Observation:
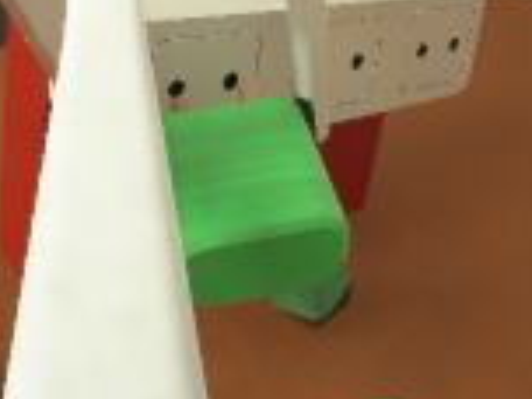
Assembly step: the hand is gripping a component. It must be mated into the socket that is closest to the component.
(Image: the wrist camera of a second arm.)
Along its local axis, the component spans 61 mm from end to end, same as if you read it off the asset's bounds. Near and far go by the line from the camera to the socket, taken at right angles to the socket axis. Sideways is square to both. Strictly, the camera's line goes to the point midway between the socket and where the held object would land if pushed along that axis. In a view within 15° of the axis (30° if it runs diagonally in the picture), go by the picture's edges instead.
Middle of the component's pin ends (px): [211, 95]
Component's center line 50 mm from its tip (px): [251, 231]
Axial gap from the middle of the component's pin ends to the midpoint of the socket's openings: 7 mm
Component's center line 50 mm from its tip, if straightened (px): [332, 171]
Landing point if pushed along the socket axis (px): [197, 86]
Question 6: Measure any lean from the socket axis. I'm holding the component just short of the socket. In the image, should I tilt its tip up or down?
Down
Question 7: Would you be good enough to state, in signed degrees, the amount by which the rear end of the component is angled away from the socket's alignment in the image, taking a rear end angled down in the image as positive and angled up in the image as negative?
+26°
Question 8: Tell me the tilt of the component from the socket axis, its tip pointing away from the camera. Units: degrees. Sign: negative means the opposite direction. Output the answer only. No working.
8
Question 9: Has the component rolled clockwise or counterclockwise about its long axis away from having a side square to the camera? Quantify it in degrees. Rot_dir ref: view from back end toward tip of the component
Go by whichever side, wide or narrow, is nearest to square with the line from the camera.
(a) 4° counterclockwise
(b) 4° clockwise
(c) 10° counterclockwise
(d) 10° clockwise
d
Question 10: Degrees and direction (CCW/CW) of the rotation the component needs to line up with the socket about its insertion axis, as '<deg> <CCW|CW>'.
17 CW
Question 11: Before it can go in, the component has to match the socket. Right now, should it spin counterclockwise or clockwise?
clockwise
